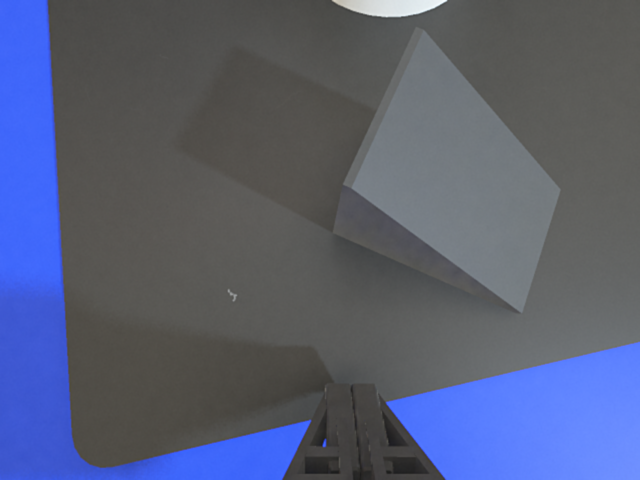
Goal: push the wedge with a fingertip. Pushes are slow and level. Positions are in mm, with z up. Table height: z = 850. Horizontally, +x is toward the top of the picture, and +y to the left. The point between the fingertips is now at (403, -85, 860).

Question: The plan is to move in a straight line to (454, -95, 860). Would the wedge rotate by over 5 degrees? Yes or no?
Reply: Yes

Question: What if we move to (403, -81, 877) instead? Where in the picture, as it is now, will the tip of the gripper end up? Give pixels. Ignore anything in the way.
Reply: (336, 413)

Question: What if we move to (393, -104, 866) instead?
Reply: (427, 444)
